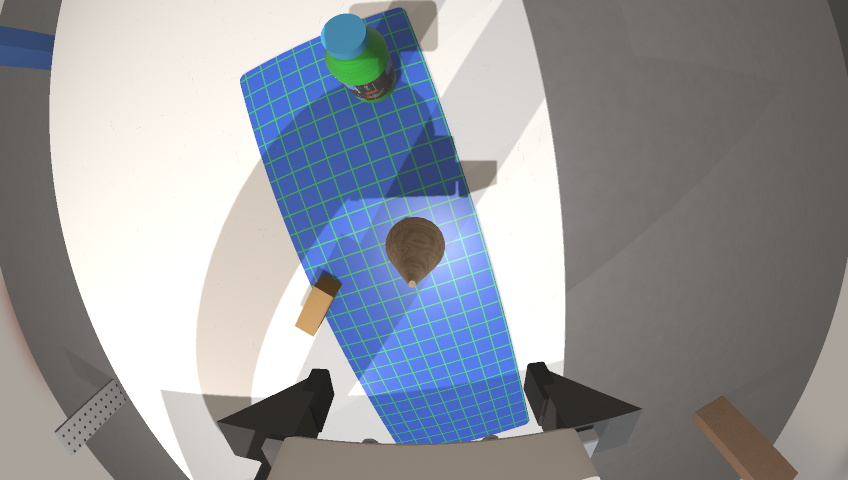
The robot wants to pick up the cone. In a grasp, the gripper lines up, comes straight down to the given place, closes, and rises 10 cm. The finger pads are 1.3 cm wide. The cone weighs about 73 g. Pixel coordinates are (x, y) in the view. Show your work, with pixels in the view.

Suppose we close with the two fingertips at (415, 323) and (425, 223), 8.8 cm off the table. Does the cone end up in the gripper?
Way in: clear.
The fingers overlap it by 1.9 cm from their tips.
Width at the pads: 1.5 cm
Once gripped, the pads press on it about 15° from head-on.
Weight: about 73 g
Center of mass: (414, 254), 0.4 cm horizontally from the middle of where it's gripped
The pads can hold that.
Answer: Yes
